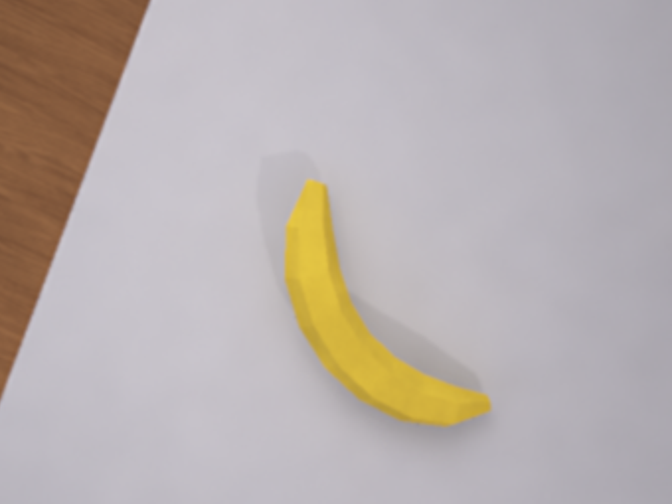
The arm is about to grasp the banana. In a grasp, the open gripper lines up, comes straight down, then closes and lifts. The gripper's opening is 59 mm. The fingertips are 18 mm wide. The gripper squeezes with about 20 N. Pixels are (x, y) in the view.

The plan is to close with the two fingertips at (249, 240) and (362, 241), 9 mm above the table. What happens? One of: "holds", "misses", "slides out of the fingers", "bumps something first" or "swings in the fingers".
holds
